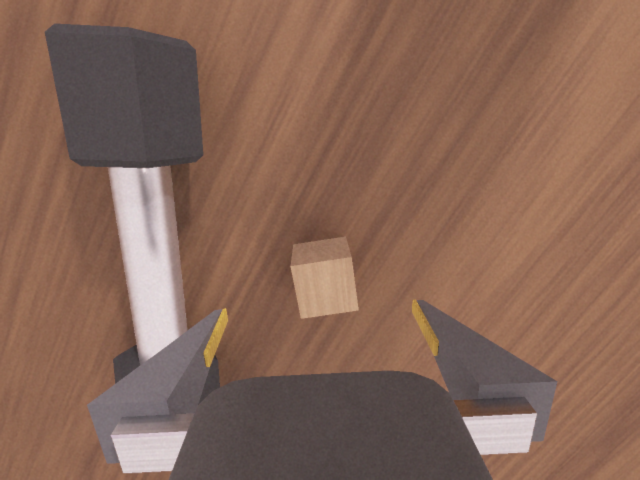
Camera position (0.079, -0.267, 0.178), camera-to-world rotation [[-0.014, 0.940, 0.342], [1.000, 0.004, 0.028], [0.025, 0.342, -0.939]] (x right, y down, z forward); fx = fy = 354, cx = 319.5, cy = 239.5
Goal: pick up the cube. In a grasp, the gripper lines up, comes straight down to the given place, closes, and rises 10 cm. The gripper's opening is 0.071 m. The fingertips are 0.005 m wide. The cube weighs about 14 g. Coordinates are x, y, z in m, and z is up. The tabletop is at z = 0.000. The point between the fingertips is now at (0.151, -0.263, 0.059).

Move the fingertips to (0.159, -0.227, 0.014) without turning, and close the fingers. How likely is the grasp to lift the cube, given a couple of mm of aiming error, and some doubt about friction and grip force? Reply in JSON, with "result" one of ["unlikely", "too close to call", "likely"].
{"result": "unlikely"}

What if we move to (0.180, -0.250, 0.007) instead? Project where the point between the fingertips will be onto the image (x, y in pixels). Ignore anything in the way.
(341, 305)

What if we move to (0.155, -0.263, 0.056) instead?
(319, 314)

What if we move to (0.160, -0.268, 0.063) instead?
(307, 335)

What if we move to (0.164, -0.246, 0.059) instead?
(361, 338)
